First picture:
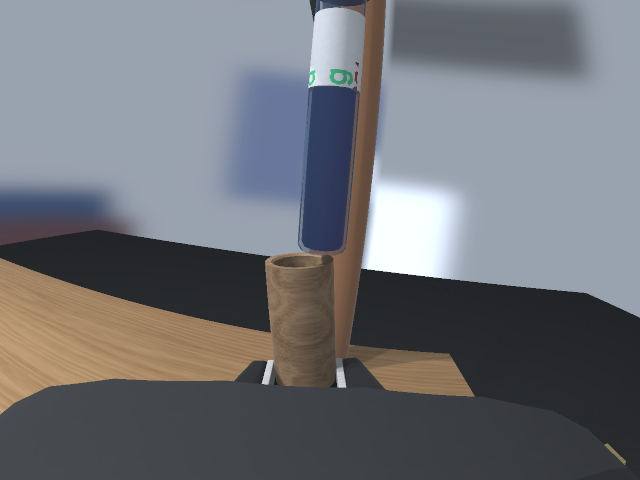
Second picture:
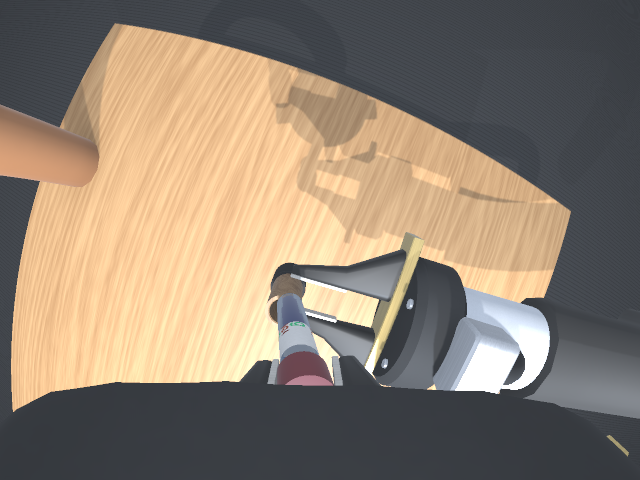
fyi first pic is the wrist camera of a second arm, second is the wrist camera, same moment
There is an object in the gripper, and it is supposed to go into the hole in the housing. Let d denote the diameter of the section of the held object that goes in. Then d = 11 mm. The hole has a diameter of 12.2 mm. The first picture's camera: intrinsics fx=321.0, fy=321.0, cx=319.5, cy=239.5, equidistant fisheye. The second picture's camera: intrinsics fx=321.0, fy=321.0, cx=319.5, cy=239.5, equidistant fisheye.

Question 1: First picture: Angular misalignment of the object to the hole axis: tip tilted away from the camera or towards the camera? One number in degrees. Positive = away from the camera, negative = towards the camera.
5

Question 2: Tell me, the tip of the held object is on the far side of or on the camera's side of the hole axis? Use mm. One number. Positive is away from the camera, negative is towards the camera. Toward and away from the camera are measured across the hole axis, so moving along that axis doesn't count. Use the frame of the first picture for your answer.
-2

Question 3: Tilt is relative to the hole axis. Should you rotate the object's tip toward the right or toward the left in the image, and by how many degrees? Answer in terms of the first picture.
Toward the right, 6°

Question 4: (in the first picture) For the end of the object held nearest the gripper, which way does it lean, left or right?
right
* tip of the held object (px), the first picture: (321, 248)
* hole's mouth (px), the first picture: (299, 259)
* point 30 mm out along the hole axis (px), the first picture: (294, 129)
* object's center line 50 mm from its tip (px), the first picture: (339, 27)
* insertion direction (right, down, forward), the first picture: [0.03, 0.98, 0.18]
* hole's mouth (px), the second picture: (283, 311)
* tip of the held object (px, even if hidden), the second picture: (289, 304)
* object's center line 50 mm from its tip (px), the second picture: (299, 358)
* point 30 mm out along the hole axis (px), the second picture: (276, 345)
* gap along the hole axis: 3 mm
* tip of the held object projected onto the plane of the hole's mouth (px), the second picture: (290, 302)
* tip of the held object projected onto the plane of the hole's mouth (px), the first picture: (322, 260)

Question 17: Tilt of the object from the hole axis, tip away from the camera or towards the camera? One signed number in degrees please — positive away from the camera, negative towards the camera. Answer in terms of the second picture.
6

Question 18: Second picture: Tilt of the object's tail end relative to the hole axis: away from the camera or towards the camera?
towards
